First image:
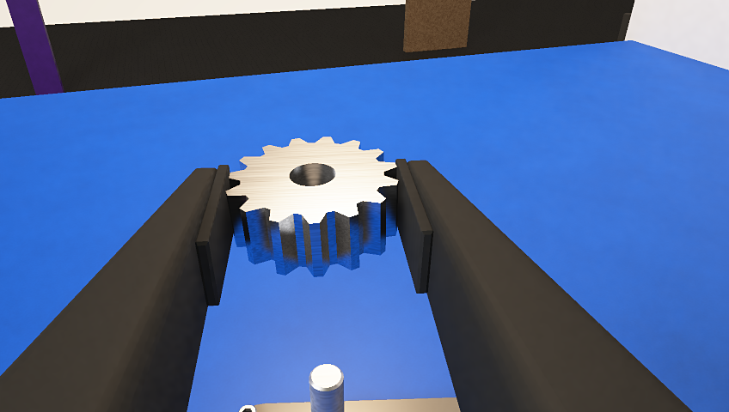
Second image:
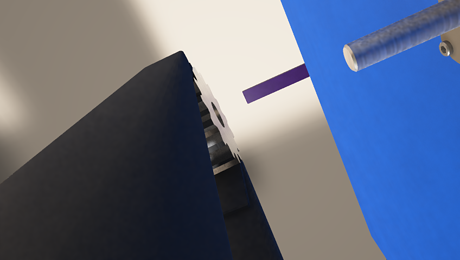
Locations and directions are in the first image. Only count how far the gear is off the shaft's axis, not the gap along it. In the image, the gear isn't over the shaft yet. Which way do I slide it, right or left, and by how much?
Right, 1 mm
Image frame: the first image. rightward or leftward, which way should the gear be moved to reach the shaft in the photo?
rightward
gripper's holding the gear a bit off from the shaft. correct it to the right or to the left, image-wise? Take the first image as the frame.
to the right
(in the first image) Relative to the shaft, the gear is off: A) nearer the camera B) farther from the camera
B
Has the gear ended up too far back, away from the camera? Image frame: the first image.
Yes
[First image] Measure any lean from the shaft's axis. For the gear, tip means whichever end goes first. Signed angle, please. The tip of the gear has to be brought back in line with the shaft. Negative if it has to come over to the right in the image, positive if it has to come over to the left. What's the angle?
2°
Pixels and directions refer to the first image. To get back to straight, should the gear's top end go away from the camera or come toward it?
Away
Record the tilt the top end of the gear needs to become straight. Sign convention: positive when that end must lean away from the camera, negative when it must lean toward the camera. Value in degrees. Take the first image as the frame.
2°
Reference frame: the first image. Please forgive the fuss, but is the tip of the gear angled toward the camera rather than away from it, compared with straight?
No
